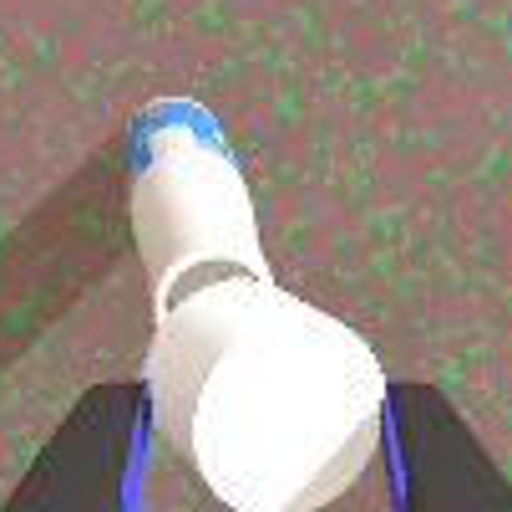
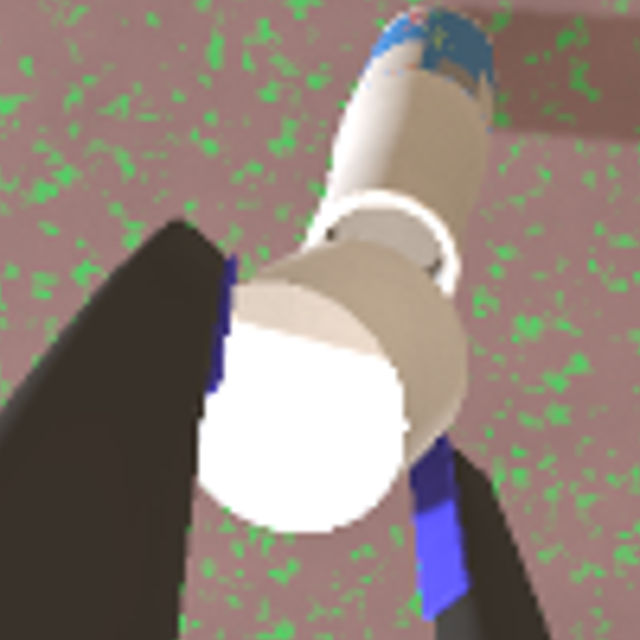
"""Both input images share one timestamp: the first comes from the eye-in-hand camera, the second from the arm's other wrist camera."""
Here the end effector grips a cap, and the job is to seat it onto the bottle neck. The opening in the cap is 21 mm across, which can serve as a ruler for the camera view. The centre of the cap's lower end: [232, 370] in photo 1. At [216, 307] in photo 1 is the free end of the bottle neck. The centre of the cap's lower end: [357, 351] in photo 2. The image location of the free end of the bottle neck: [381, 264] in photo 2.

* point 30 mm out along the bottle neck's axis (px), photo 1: [238, 391]
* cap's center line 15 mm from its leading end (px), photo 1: [277, 406]
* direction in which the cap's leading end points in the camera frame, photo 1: [-0.40, -0.22, 0.89]
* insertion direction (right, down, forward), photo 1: [-0.14, -0.34, 0.93]
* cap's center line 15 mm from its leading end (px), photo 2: [300, 393]
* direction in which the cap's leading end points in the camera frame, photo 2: [0.39, -0.19, 0.90]
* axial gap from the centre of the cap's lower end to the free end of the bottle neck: 24.5 mm
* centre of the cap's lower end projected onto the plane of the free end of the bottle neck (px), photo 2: [379, 268]
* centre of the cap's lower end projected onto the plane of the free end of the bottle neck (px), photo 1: [214, 304]
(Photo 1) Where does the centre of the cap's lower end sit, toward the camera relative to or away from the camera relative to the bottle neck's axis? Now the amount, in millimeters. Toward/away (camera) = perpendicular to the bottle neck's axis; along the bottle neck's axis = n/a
toward, 0.5 mm
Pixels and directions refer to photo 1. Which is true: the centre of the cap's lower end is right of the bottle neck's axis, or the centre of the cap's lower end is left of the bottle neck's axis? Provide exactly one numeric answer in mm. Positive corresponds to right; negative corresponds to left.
-0.1
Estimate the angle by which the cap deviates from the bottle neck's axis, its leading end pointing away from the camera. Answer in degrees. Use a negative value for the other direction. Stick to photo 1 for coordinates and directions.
+2
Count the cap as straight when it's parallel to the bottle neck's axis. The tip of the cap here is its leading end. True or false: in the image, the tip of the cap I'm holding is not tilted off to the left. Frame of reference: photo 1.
False
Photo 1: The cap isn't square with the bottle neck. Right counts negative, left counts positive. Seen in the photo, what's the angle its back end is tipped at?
-17°
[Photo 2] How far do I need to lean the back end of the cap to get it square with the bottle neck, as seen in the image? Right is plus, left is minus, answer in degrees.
17°
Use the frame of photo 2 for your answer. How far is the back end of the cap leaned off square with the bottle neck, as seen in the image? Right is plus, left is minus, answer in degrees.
-17°
